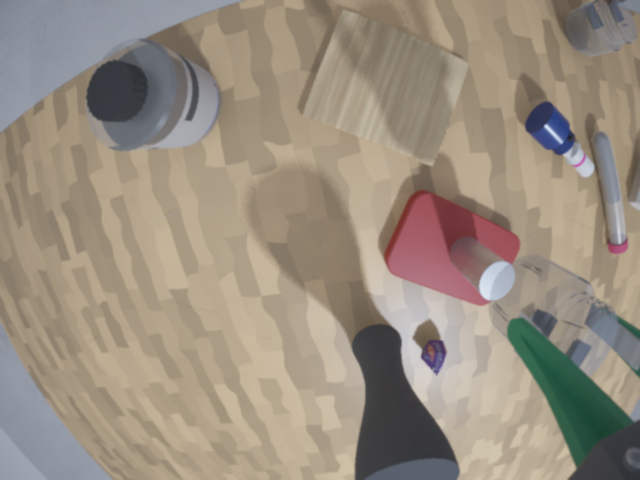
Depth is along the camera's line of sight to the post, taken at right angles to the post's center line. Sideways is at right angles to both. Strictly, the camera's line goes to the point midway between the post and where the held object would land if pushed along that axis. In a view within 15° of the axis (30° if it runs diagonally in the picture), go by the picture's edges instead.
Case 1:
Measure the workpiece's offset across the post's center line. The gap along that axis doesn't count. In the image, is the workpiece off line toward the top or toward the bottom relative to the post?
Toward the top

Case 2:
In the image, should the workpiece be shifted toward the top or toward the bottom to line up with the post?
Toward the bottom

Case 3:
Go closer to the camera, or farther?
Farther.

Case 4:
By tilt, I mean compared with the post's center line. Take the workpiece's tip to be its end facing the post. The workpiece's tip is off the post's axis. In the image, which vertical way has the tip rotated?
Down

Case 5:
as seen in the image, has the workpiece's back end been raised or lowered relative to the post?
it's been raised.

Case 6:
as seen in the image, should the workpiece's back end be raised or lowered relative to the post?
it should be lowered.
